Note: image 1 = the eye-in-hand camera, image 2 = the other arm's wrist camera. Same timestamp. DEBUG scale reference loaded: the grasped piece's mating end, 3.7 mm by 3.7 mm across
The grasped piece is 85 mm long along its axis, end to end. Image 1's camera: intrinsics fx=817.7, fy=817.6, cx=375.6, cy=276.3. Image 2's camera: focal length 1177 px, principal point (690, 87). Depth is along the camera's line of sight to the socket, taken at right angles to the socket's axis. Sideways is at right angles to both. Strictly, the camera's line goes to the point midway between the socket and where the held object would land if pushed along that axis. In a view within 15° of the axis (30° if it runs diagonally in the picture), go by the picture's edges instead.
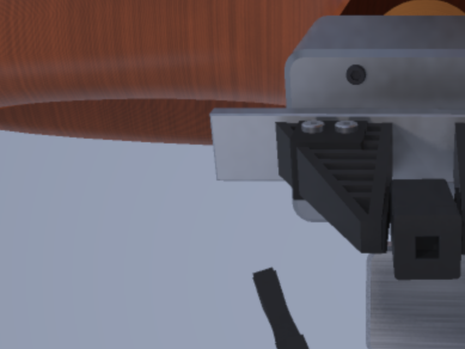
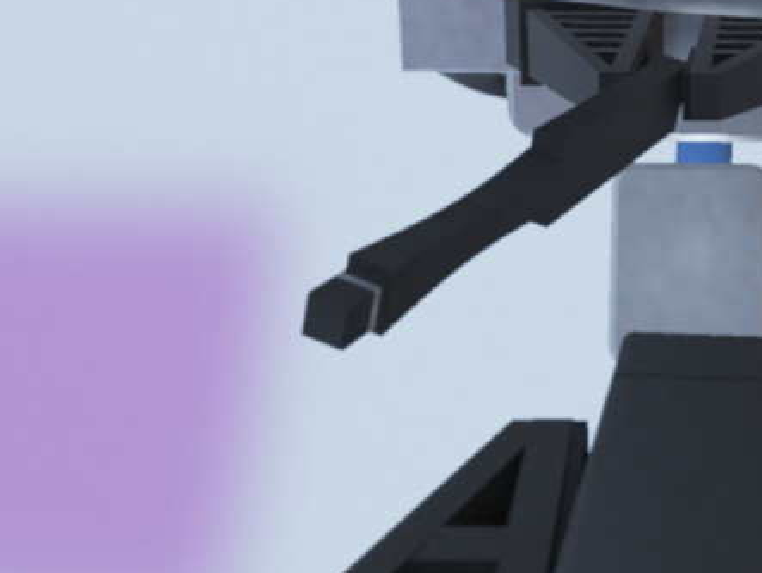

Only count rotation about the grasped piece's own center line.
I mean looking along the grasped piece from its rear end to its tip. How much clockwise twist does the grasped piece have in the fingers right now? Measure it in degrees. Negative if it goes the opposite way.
-14.0
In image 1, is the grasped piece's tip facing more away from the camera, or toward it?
away
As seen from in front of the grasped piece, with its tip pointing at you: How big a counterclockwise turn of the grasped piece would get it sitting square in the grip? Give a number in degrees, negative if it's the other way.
14.0
